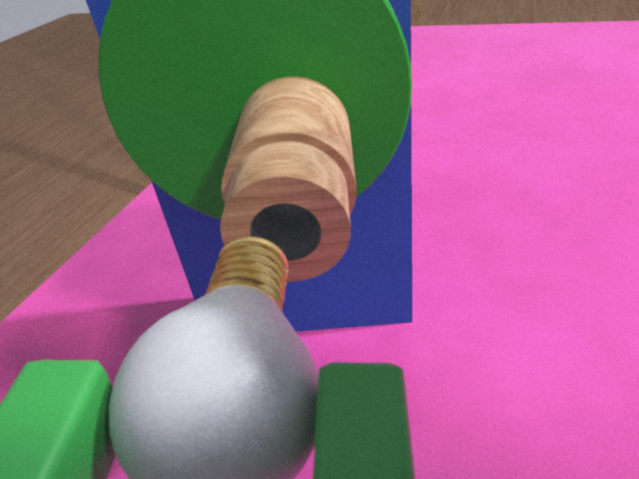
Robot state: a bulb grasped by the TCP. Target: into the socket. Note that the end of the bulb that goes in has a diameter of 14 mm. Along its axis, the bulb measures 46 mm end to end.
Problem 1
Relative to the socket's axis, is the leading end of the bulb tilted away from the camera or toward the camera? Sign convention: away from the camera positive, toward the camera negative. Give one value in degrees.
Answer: -1

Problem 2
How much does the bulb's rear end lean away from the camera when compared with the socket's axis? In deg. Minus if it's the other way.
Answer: 1

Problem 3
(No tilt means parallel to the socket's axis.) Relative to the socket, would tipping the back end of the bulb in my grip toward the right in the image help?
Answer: Yes

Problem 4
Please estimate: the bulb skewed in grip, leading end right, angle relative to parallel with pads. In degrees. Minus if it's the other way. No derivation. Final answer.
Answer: 1

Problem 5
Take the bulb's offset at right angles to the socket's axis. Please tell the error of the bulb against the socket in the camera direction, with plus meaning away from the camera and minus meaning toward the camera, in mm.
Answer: +2.3 mm
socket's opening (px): (285, 233)
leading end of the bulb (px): (253, 263)
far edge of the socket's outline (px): (281, 260)
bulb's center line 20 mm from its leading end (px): (234, 341)
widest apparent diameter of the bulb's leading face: 69 px
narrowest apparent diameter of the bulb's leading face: 51 px
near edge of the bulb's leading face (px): (256, 236)
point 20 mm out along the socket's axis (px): (279, 301)
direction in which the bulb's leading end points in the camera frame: [0.05, -0.61, 0.79]
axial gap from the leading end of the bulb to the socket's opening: 7.8 mm
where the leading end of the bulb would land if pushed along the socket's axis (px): (257, 238)
